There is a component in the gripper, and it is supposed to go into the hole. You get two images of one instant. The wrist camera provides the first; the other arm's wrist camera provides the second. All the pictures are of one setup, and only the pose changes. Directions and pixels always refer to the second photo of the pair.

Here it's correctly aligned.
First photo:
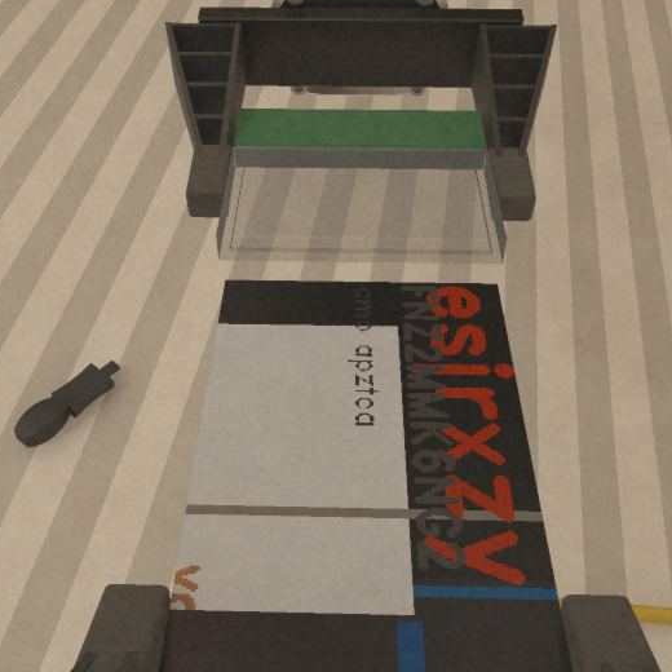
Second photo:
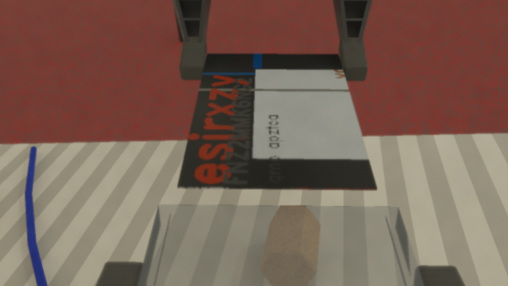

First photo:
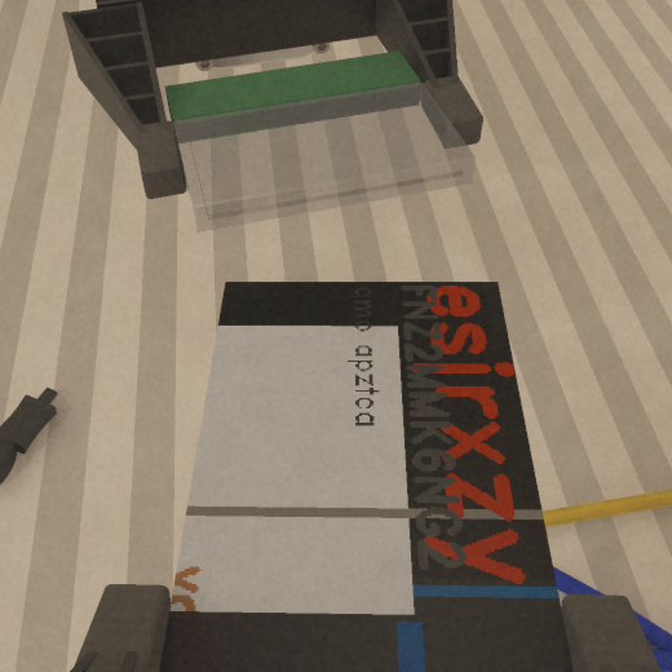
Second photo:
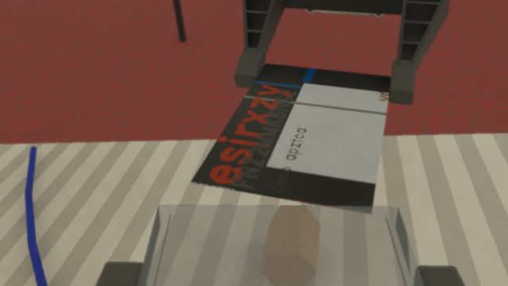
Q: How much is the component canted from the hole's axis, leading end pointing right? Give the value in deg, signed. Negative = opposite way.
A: -15

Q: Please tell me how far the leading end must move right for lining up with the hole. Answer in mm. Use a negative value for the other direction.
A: 0.0

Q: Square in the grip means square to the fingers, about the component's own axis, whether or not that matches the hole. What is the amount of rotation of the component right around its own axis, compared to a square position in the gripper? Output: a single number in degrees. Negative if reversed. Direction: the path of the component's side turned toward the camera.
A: 1

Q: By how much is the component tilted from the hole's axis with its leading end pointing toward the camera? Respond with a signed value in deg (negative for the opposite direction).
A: 1
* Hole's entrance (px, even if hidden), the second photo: (277, 214)

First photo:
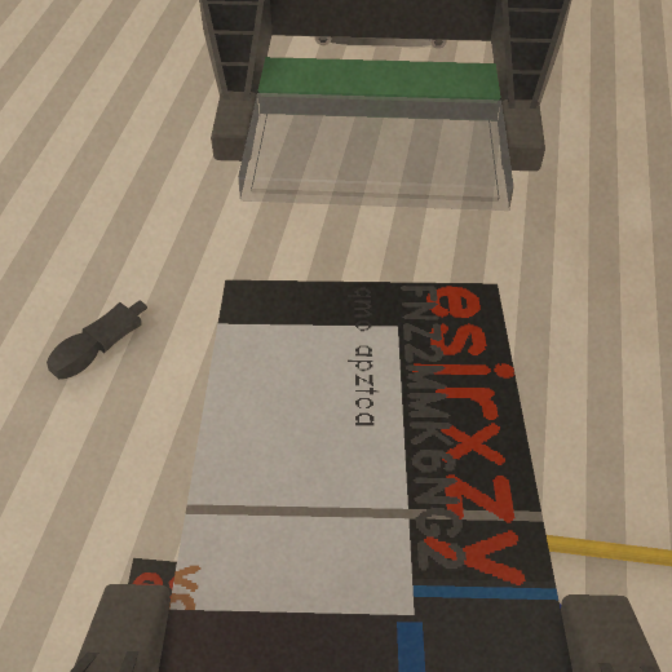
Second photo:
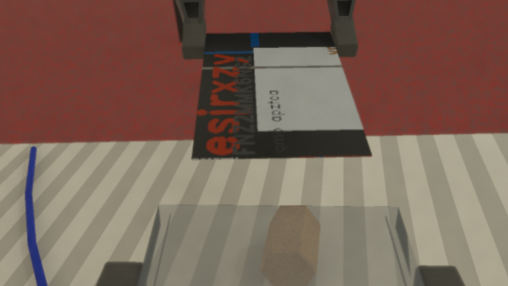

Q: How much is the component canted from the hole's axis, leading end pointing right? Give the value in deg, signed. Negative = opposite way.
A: 2

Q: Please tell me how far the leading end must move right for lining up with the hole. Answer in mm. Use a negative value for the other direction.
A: -1.8

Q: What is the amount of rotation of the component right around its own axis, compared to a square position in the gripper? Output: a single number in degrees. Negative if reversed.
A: 0

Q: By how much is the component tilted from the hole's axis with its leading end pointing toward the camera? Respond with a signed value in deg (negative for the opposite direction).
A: -3
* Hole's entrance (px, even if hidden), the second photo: (277, 214)
